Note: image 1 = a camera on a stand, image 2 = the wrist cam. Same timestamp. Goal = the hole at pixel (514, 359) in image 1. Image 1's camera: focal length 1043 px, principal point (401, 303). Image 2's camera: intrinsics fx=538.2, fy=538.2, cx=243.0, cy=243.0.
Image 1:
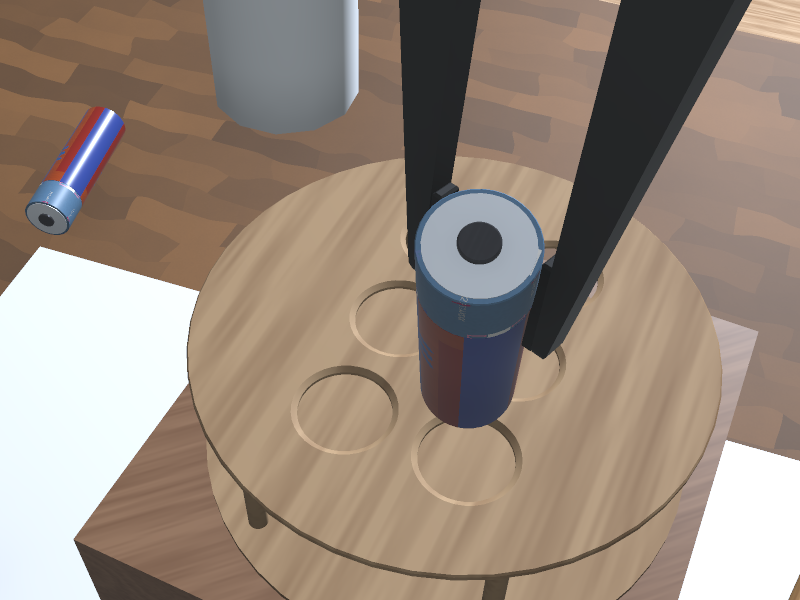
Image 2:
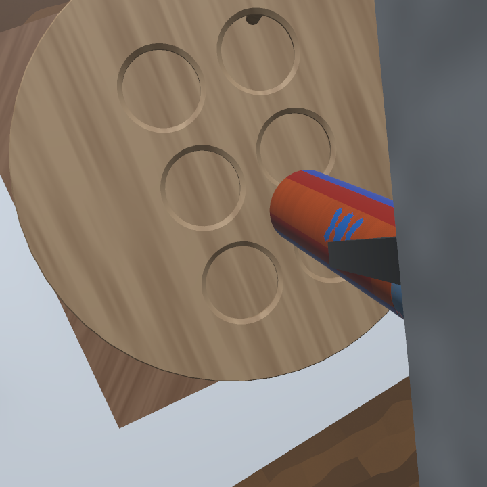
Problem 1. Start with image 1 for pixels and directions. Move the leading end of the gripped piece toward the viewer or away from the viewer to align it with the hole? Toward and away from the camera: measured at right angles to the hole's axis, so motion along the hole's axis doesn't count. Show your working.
Image 1: leading end at (467, 383), hole at (514, 359)
Image 2: leading end at (302, 206), hole at (296, 149)
Let g be the gap along the axis, d the offset away from image 1's camera, and s the offset to the right in image 1
s ≈ -9.8 mm
In image 1 it looks -7.1 mm out along the axis: 0.62 g + 0.78 d + 0.03 s = -7.1
In image 2 it looks 15.4 mm across the axis (down is positive): -0.95 d - 0.3 s = 15.4
Solving: g = 5.5 mm, d = -13.1 mm
Final answer: Away
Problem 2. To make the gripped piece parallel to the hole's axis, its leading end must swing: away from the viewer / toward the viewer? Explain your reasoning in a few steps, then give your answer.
If it were straight, the gripped piece would be seen about 37° from end-on
It's seen about 19° from end-on
Its back end leans 37 - 19 = 18° toward the viewer, so its leading end points away from the viewer
Final answer: Toward
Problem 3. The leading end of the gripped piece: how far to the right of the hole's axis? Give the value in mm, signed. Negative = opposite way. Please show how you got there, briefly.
Leading end at (467, 383), hole at (514, 359)
Gap along the axis ≈ 5.5 mm
Pushed straight in, it lands at (465, 397)
Its miss has a component of 42.6 px to the left
Scale that way ≈ 4.36 px/mm
Offset = 42.6 / 4.36 = 9.8 mm
Final answer: -9.8
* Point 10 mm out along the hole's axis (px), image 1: (518, 332)
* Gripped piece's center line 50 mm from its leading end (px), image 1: (475, 294)
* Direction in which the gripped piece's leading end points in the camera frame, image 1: [0.03, 0.39, 0.92]
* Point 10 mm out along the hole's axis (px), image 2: (307, 145)
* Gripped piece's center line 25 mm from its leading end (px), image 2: (351, 231)
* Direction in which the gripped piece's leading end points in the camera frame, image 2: [-0.37, -0.30, 0.88]
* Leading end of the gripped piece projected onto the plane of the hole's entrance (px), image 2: (297, 206)
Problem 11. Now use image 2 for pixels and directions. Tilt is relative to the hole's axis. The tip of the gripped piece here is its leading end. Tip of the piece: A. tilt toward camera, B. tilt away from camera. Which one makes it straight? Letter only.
B
